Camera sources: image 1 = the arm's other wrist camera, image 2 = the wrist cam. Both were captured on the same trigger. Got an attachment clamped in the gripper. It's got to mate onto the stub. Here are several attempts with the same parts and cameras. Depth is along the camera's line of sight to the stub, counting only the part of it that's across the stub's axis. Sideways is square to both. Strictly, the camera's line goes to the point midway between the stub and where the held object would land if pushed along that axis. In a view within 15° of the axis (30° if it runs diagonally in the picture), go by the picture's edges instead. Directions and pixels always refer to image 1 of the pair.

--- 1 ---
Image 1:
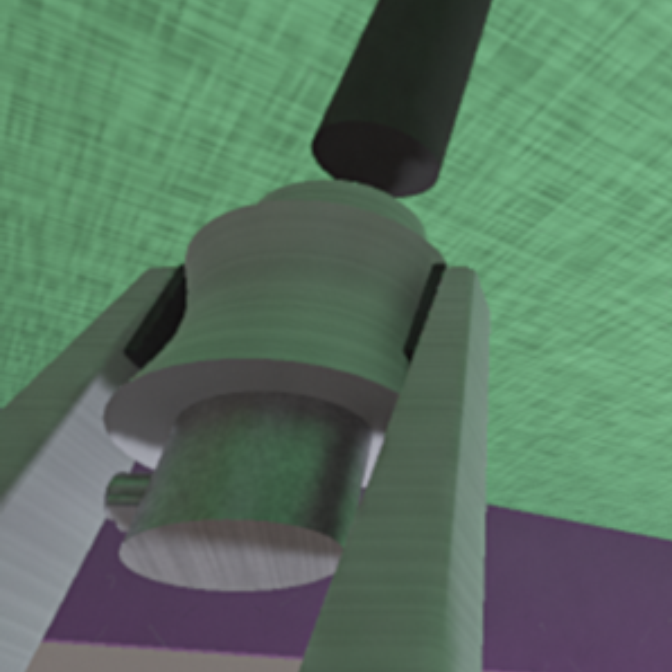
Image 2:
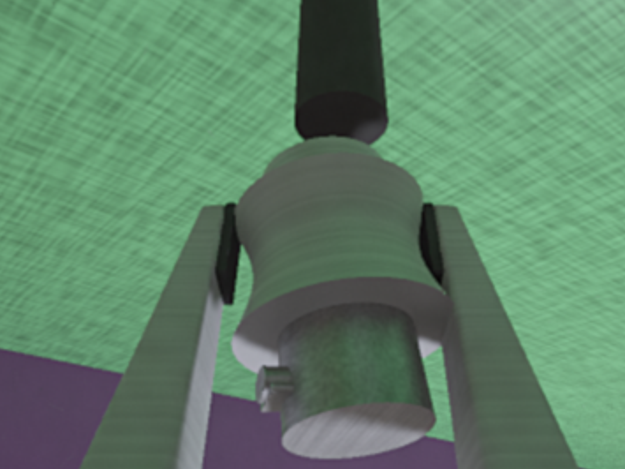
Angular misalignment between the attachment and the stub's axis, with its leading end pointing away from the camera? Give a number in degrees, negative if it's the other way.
8

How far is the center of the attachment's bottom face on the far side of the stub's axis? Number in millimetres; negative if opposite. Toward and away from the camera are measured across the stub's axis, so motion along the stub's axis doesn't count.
5.3
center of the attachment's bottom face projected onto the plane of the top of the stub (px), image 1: [364, 177]

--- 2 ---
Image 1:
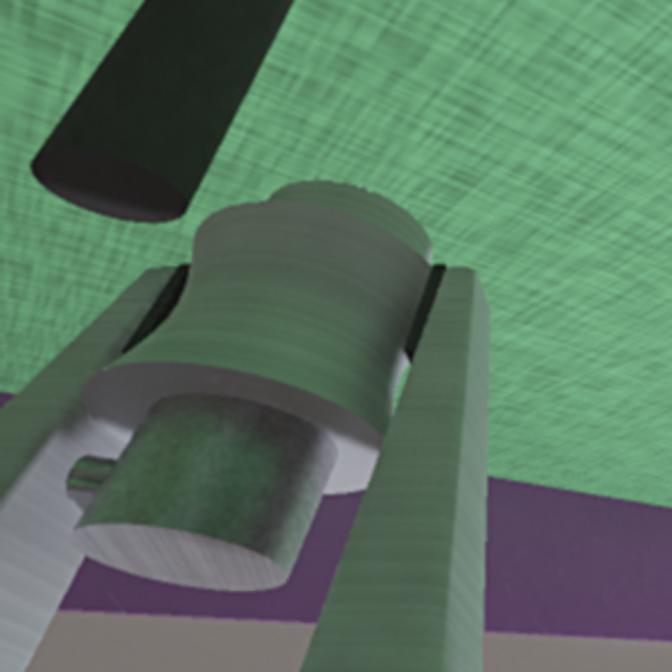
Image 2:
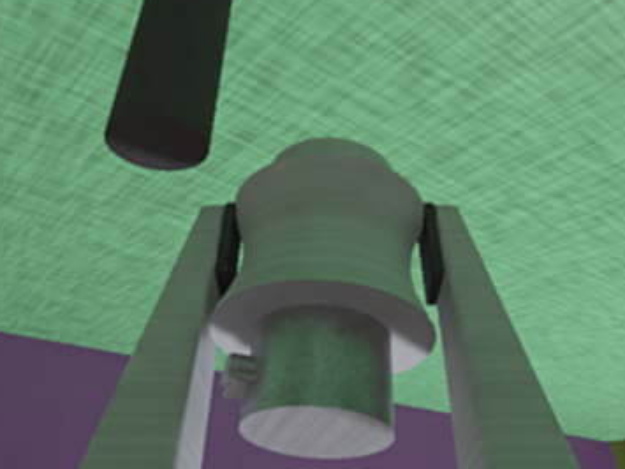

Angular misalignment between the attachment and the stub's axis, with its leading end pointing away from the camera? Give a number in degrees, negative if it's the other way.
5
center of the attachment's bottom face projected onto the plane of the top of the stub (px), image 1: [356, 219]

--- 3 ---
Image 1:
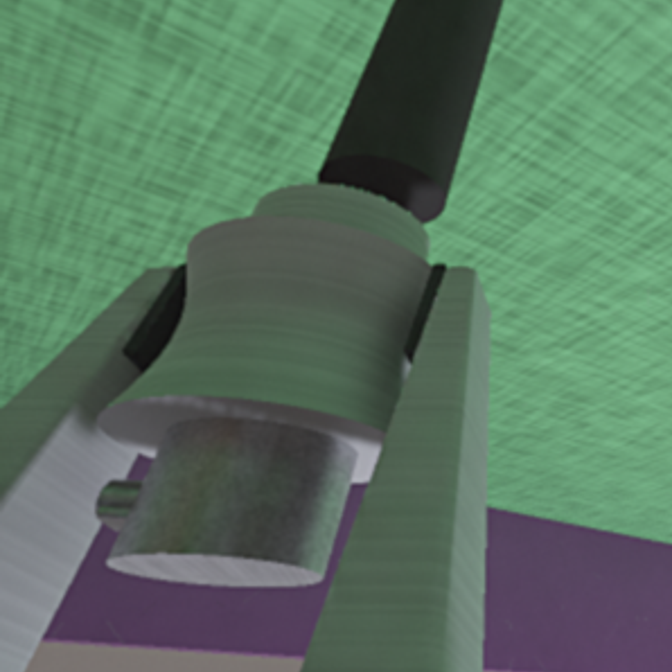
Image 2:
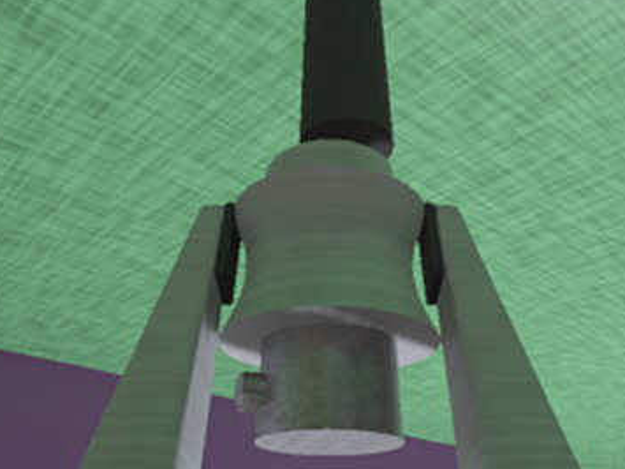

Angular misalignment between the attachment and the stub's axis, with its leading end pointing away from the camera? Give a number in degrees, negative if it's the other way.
-1
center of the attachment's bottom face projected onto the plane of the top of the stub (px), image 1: [360, 192]

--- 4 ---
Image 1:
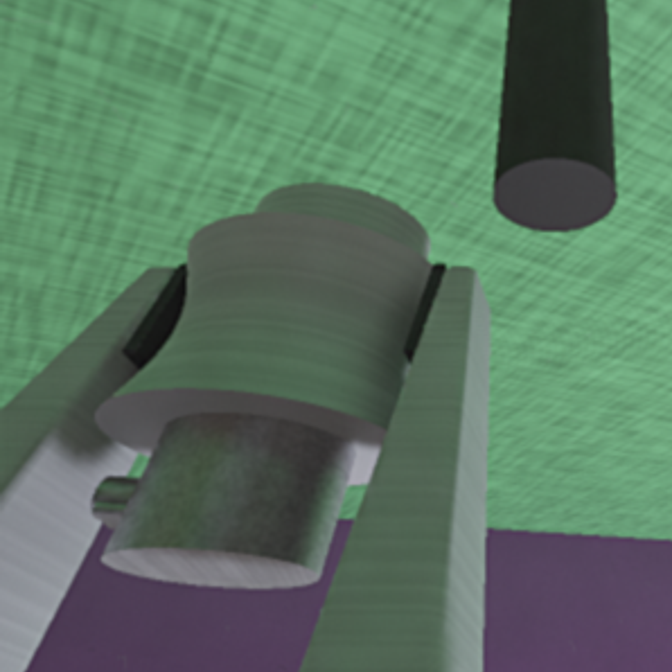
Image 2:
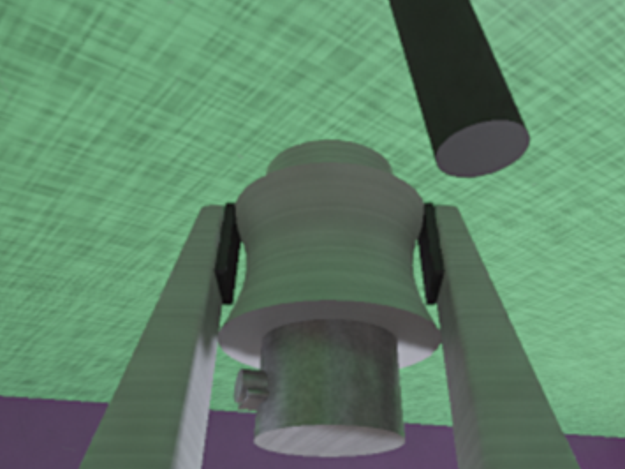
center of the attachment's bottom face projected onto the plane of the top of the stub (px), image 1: [349, 217]

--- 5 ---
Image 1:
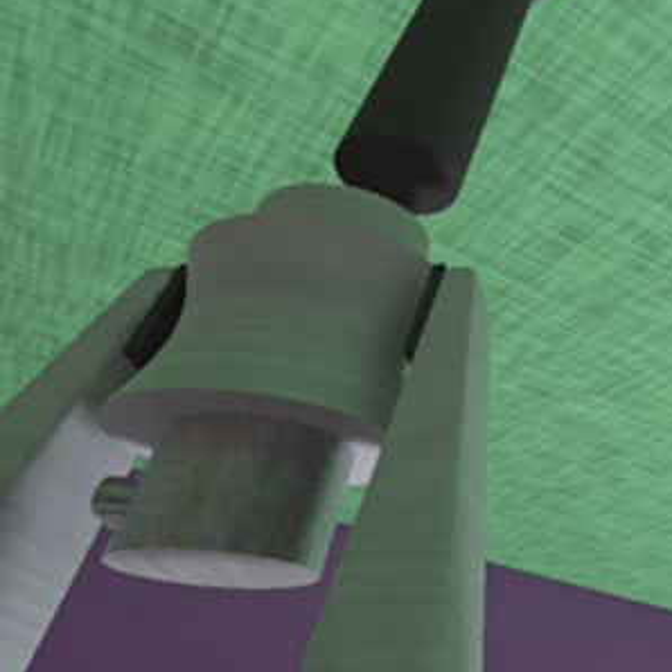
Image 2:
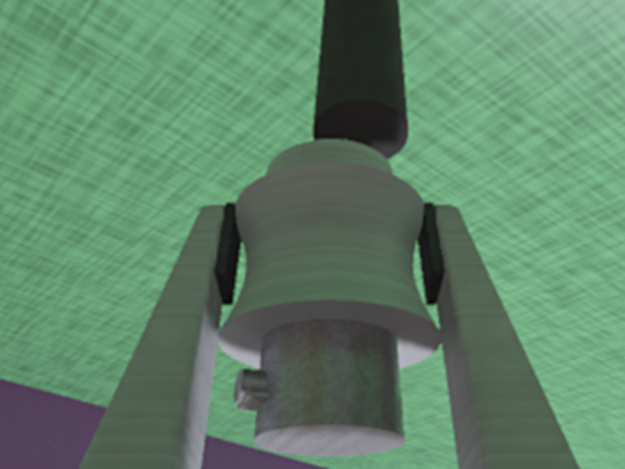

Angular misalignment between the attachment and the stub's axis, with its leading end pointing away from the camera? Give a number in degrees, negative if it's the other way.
-2

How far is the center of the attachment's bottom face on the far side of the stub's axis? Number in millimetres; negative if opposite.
6.0
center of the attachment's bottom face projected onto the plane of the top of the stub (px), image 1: [367, 189]
